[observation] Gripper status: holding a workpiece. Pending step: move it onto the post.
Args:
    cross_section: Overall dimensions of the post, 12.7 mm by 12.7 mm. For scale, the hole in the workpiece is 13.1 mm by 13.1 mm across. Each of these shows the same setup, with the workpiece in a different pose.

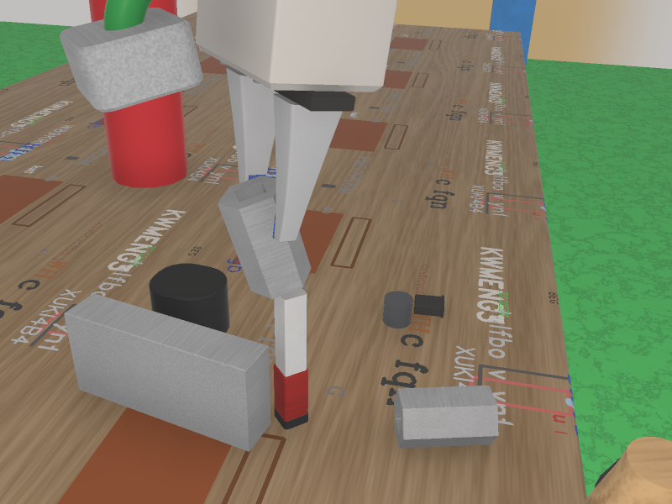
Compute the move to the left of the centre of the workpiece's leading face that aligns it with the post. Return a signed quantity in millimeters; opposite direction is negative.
-4.3

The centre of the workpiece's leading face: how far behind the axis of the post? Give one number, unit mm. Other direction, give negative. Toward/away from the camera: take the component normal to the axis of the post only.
-0.9

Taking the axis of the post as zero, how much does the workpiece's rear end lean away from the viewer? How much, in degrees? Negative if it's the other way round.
-2
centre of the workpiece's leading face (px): (281, 280)
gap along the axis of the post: 7.0 mm

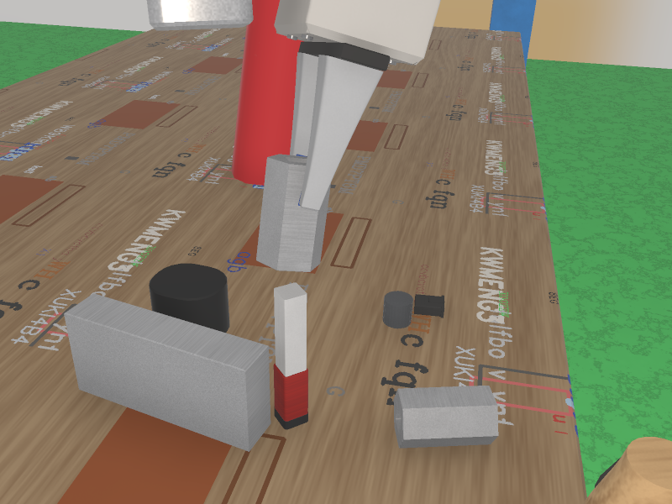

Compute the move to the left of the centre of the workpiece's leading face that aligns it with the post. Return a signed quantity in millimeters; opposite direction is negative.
-0.8

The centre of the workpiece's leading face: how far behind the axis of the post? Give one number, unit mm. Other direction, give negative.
-2.0

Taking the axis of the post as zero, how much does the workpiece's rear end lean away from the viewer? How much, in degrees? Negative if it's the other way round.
+12
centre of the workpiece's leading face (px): (288, 262)
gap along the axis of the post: 17.5 mm

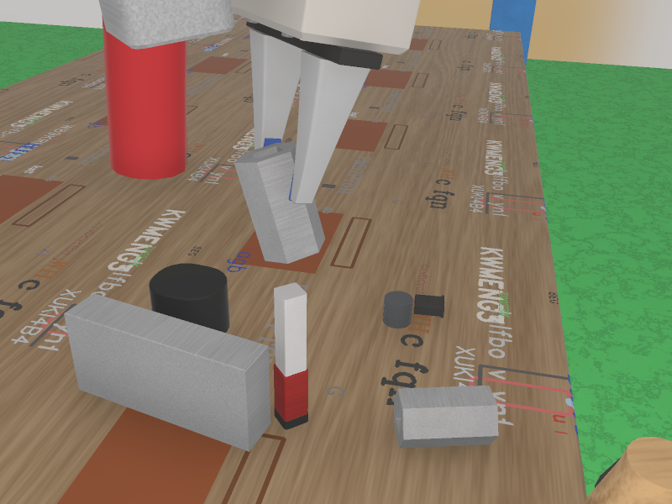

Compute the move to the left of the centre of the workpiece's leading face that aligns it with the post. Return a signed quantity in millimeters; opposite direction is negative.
+2.7

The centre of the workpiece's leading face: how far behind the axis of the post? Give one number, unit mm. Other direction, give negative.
+1.3

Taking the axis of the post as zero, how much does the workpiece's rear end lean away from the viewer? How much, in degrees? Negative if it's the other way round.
+7
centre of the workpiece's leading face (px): (295, 250)
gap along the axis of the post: 22.5 mm

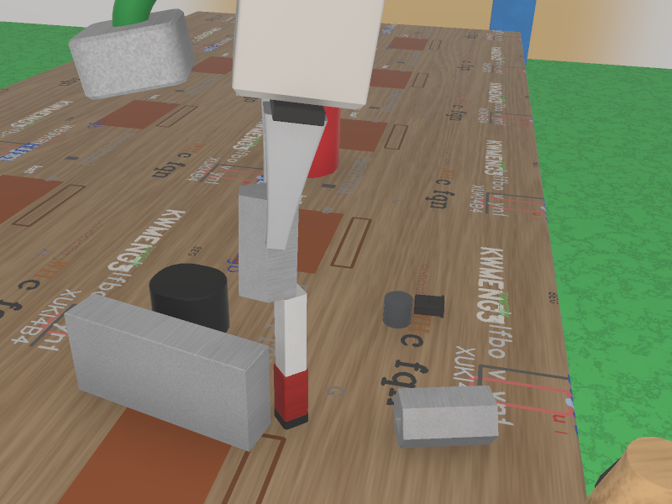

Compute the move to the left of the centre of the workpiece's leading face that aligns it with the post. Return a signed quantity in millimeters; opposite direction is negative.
-11.2

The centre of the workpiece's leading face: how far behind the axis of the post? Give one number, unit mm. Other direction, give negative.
-4.2

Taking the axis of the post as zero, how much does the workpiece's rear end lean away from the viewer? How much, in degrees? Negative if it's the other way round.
+8
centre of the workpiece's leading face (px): (267, 289)
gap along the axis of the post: 3.7 mm
